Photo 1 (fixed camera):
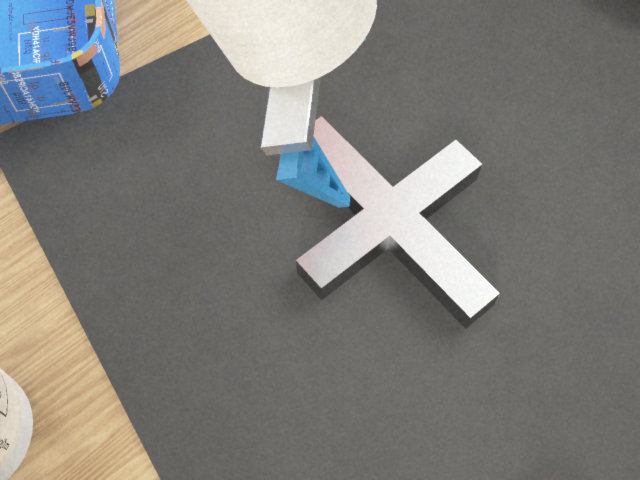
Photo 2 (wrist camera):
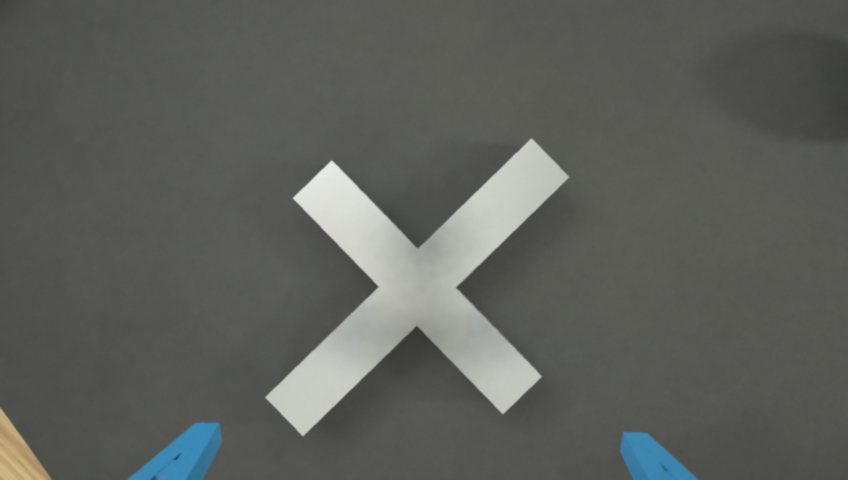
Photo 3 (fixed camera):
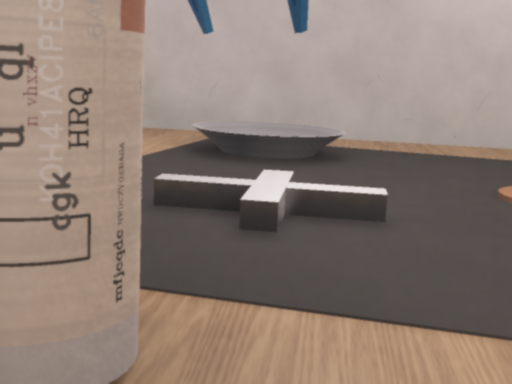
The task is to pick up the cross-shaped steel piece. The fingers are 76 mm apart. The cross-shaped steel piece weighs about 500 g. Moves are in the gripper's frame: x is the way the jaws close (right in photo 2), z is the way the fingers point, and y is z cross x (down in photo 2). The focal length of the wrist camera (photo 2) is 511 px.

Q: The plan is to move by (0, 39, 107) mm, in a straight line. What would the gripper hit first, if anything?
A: The cross-shaped steel piece
